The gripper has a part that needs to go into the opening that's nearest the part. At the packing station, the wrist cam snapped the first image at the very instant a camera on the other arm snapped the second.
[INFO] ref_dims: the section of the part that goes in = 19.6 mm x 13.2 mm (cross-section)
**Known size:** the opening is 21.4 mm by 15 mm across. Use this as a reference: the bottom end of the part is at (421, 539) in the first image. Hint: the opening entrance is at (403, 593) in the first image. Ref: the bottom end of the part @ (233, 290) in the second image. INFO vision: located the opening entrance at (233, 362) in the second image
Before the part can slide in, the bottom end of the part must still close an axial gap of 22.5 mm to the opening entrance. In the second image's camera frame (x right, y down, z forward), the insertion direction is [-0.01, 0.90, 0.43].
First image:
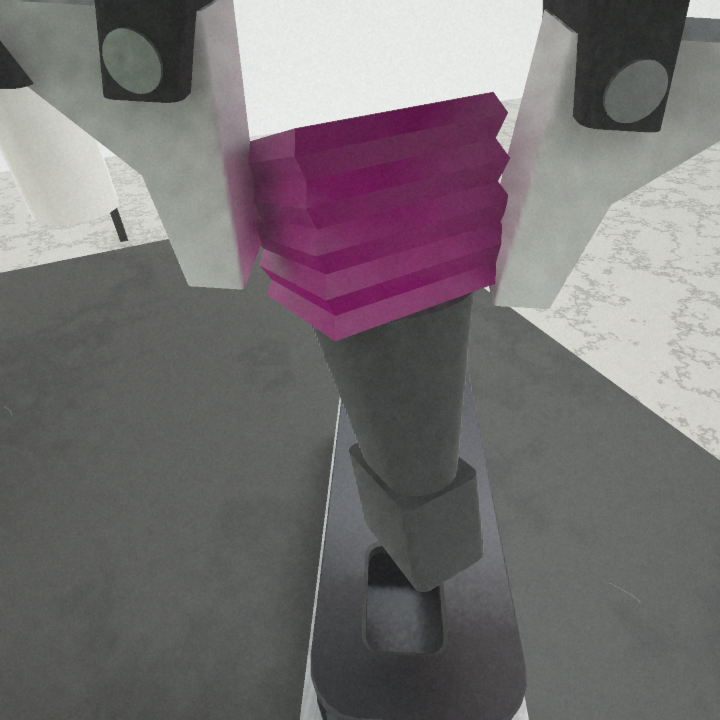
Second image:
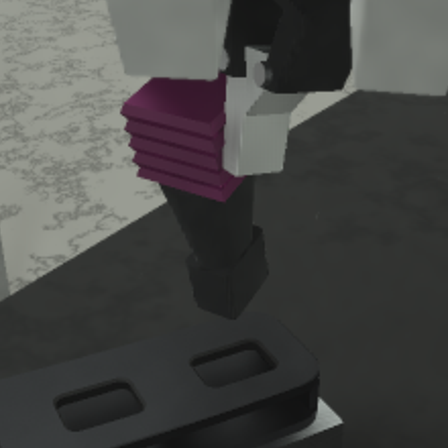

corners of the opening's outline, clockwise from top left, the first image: (369, 543), (436, 546), (445, 652), (364, 648)
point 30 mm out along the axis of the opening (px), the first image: (408, 506)
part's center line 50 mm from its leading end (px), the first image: (374, 256)
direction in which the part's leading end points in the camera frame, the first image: [0.18, 0.89, 0.42]
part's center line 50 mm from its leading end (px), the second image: (204, 143)
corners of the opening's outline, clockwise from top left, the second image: (187, 358), (254, 338), (279, 365), (211, 388)
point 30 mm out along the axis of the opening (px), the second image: (232, 272)
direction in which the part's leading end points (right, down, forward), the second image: [0.10, 0.76, 0.64]
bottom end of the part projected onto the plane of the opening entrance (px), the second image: (233, 356)
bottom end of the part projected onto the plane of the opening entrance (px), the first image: (415, 600)
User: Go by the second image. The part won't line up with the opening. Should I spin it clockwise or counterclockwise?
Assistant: Spin it 31.2° clockwise.
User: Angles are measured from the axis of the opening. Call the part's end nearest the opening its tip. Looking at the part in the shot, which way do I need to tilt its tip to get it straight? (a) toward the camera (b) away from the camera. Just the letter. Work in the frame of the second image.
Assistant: a
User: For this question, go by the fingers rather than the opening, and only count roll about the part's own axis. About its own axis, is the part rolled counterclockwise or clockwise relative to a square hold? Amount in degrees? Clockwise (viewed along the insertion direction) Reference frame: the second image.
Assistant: counterclockwise, 29.0°
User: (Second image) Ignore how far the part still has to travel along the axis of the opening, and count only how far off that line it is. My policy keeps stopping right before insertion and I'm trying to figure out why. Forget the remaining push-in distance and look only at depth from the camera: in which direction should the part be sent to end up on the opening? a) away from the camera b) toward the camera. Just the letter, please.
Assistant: b
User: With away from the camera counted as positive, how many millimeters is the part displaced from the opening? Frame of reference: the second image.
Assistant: 2.7 mm
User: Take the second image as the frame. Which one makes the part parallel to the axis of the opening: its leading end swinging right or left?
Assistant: left
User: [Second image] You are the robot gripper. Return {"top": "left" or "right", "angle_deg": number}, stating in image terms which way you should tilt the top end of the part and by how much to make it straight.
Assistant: {"top": "right", "angle_deg": 7.1}
